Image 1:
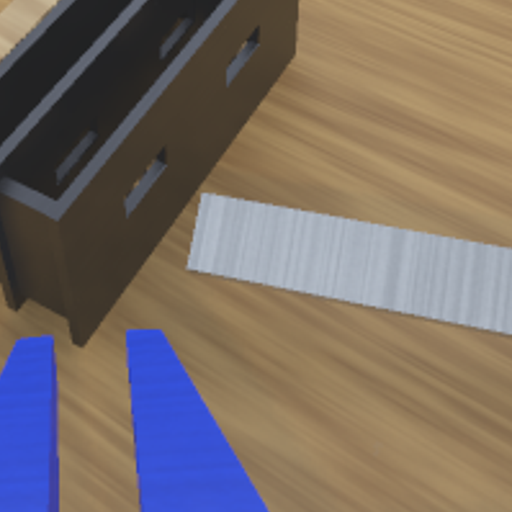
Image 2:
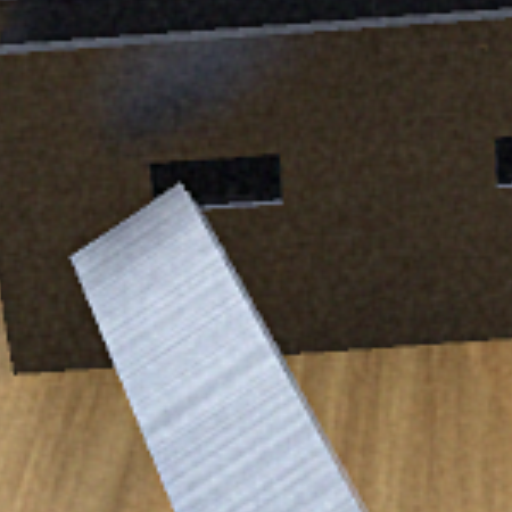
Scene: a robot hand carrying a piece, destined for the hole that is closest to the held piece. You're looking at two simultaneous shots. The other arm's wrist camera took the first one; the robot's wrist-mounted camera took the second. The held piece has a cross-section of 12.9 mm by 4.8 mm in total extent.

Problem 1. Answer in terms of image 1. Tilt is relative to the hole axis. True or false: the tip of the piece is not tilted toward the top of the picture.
True
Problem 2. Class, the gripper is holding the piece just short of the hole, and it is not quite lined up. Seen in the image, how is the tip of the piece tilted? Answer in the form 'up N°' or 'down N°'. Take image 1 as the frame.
down 14°
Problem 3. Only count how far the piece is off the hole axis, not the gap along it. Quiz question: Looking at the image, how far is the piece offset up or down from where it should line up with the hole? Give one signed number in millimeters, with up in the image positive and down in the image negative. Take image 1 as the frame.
-4.6 mm
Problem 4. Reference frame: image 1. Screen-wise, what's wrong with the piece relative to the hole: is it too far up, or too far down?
It's too far down on the screen.
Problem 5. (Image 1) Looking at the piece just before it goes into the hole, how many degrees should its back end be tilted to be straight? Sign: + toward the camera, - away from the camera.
+9°
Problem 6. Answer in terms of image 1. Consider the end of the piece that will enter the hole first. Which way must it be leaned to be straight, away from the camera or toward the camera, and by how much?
Away from the camera, 9°
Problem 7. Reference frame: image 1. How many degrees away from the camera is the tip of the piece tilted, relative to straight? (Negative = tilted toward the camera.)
-9°
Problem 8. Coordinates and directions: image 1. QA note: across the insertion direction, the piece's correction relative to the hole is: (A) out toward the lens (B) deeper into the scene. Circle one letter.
B
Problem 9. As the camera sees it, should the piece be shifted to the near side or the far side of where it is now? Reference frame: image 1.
the far side
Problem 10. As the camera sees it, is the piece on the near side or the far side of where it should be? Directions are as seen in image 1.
the near side
